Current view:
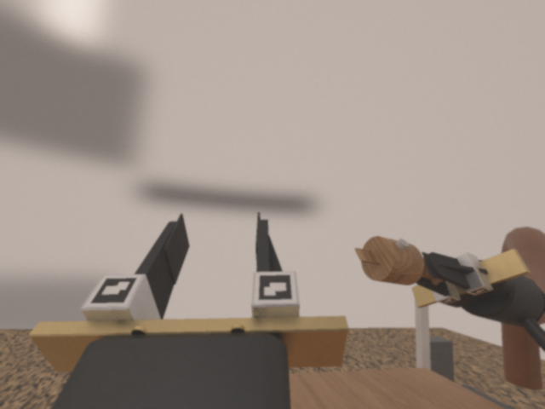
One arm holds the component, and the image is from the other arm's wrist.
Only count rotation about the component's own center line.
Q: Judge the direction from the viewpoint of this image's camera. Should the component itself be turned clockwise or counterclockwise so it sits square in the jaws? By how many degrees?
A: clockwise, 16°
